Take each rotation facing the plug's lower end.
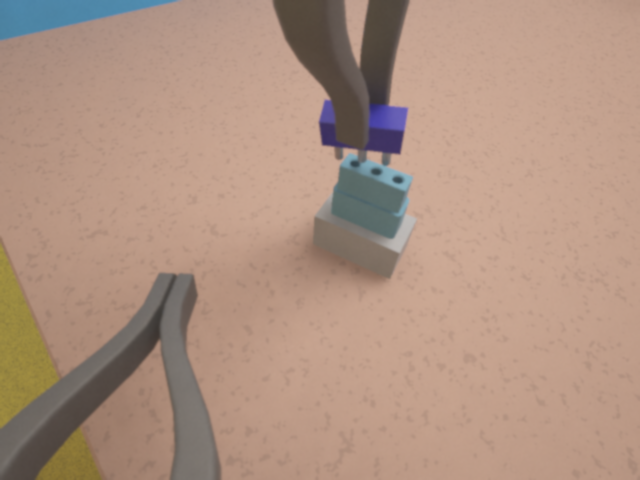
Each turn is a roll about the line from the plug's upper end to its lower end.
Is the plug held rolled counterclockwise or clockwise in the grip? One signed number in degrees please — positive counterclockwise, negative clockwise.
-16
